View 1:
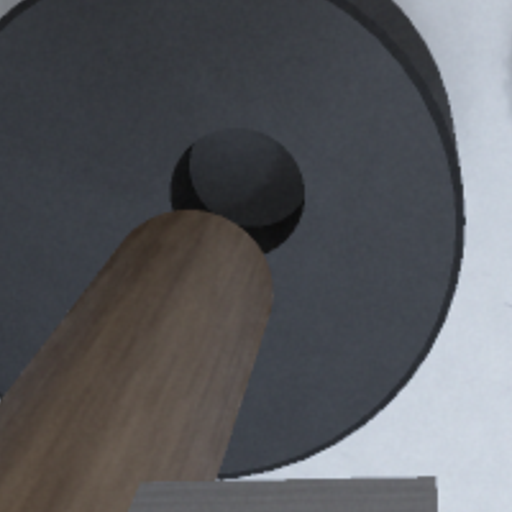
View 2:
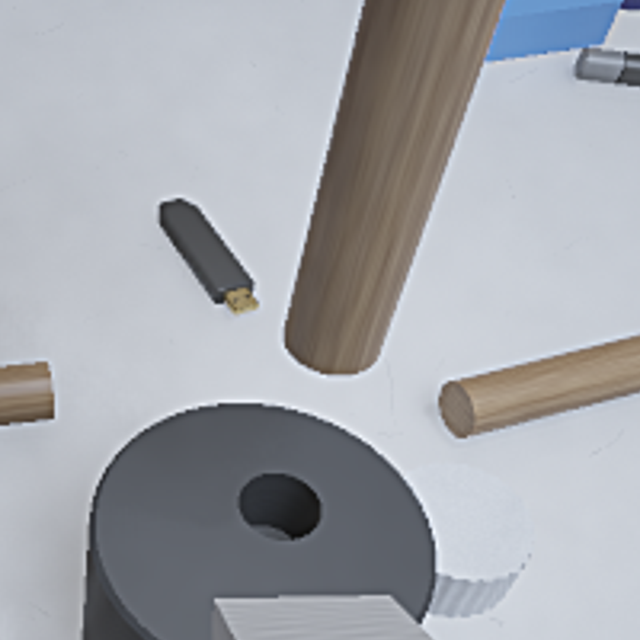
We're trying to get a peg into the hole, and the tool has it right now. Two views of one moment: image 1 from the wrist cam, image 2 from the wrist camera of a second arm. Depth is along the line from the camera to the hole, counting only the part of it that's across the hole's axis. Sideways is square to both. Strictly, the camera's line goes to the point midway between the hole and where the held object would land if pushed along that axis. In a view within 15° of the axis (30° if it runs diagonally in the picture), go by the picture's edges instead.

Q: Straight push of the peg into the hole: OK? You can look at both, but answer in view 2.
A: Yes. It's lined up and straight, so slide it straight in.
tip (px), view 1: (190, 290)
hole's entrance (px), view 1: (237, 194)
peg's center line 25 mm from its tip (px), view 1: (145, 375)
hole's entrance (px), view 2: (280, 506)
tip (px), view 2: (331, 340)
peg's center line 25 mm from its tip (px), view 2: (372, 205)
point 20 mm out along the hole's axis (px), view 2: (301, 435)
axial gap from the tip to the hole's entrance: 42.6 mm
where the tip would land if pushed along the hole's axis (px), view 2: (280, 506)
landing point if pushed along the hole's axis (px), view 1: (238, 195)
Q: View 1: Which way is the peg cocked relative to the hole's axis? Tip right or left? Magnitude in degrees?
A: 0°
